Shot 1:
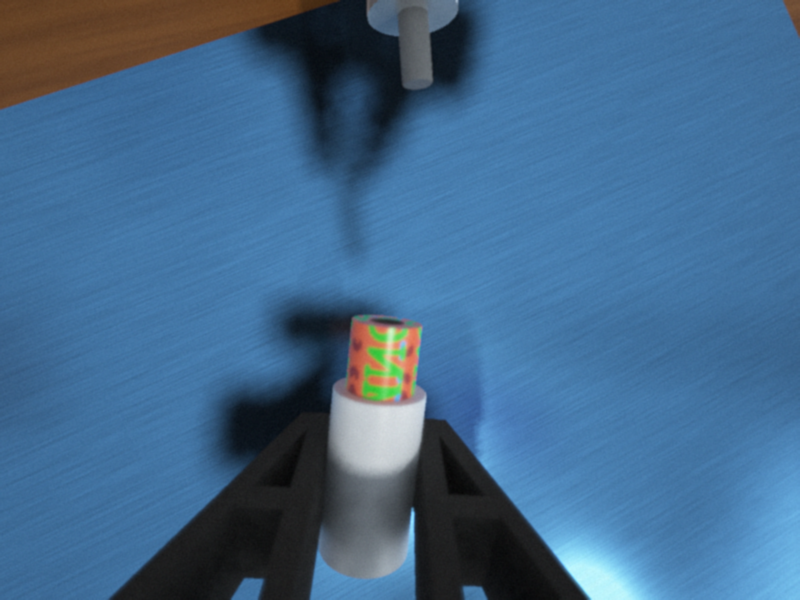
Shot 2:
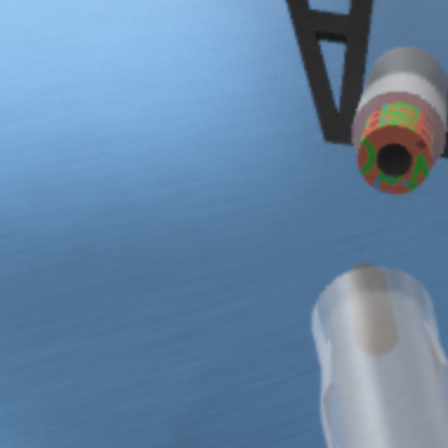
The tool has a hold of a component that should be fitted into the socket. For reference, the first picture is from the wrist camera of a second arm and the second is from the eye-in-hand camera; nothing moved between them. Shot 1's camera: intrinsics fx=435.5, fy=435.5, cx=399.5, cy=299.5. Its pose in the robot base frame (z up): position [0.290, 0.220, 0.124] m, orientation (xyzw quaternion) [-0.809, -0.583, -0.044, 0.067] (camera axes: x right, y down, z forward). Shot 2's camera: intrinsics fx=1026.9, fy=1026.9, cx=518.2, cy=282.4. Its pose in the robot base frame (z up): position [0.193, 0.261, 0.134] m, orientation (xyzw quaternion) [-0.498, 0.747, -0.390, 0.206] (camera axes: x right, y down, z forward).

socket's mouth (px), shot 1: (387, 321)
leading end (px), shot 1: (417, 84)
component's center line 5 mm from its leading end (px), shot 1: (414, 39)
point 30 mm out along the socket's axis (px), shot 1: (414, 67)
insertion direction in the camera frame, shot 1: [-0.11, 0.99, 0.12]
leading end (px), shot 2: (365, 279)
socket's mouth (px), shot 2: (394, 160)
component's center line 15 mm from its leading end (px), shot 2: (383, 365)
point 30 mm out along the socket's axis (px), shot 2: (372, 274)
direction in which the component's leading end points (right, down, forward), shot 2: [-0.22, -0.47, 0.86]
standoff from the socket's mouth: 28.6 mm
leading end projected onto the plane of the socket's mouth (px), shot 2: (387, 169)
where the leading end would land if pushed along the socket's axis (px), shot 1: (392, 320)

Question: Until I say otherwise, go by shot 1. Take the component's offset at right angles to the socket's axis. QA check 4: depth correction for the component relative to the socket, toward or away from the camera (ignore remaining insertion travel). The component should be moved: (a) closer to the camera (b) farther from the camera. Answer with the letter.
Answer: a

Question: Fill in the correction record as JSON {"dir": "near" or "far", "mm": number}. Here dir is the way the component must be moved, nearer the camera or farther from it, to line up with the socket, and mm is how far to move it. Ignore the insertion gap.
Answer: {"dir": "near", "mm": 1.3}

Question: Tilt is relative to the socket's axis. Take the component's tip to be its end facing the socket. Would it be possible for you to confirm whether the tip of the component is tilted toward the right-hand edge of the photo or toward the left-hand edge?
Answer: It is tilted toward the right-hand edge.

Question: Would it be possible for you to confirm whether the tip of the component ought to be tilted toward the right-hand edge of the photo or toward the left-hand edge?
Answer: It ought to be tilted toward the left-hand edge.
